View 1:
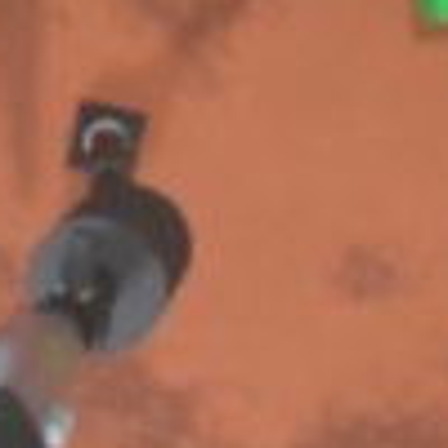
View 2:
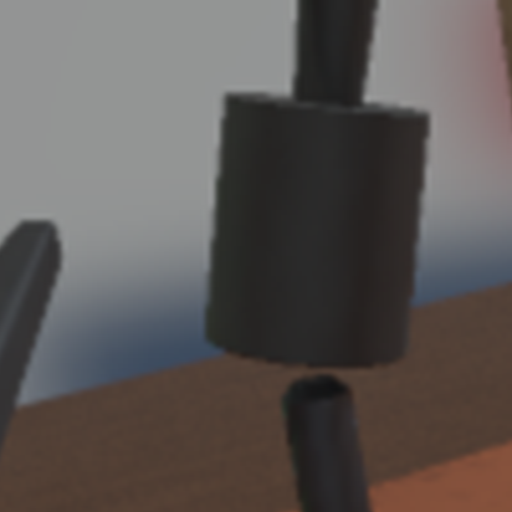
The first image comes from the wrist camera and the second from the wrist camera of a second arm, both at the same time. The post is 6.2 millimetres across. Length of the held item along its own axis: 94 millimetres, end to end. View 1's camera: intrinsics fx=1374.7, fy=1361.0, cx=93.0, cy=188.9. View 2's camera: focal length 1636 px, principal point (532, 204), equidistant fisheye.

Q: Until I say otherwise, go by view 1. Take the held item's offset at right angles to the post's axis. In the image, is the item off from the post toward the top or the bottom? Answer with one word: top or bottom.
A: bottom
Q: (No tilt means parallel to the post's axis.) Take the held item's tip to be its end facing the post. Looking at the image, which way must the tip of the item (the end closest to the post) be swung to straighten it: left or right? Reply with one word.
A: left
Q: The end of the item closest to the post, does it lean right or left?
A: It leans right.
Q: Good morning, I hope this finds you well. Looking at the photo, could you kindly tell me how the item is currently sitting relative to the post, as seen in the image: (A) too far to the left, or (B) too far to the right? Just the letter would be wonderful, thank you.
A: B
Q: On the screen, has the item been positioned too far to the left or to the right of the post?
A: It has been positioned too far to the right.
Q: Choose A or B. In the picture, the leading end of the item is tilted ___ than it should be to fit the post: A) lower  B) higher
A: B
